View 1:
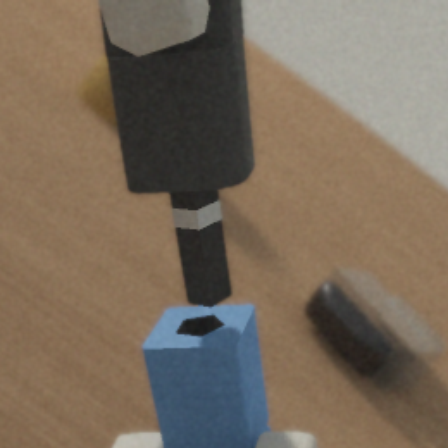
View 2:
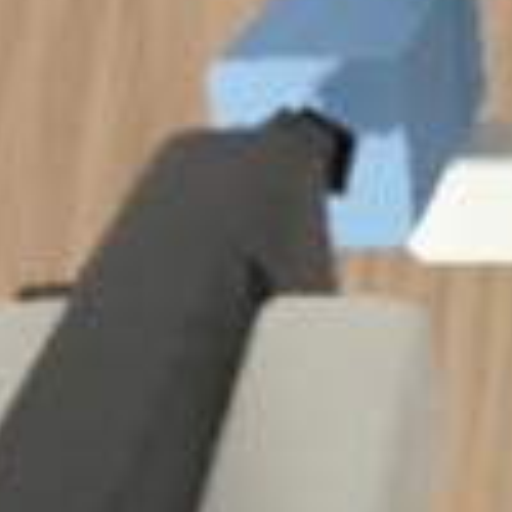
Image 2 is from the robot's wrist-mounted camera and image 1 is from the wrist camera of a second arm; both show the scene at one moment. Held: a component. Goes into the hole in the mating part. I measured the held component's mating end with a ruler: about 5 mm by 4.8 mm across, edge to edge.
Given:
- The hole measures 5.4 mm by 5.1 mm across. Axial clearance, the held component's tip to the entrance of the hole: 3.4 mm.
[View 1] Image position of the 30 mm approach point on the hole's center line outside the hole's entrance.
(164, 58)

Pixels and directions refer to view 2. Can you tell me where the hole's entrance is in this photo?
(311, 154)

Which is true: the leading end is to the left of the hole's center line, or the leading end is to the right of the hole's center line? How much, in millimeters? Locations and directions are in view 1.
2 mm right

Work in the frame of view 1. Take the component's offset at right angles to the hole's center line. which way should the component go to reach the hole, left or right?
left

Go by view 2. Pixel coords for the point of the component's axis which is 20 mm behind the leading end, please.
(220, 302)

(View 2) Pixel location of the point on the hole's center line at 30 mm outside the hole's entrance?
(145, 407)

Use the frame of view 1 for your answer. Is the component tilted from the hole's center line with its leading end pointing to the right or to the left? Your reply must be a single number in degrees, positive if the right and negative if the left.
1

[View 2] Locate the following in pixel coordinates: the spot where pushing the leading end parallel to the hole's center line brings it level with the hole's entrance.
(305, 126)

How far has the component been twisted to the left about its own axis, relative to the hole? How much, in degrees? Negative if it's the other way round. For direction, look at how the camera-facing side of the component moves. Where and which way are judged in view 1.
0

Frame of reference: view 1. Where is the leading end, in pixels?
(209, 296)

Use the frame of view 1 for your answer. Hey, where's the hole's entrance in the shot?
(199, 325)

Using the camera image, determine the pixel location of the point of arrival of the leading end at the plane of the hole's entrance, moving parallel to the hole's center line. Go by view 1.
(213, 324)

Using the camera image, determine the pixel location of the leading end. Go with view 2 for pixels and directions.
(289, 149)

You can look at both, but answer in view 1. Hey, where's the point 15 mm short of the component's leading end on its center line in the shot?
(190, 169)

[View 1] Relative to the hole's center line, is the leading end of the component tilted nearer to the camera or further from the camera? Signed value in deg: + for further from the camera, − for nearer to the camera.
6

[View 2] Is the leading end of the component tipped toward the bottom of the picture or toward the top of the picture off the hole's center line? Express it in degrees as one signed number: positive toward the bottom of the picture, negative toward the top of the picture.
1
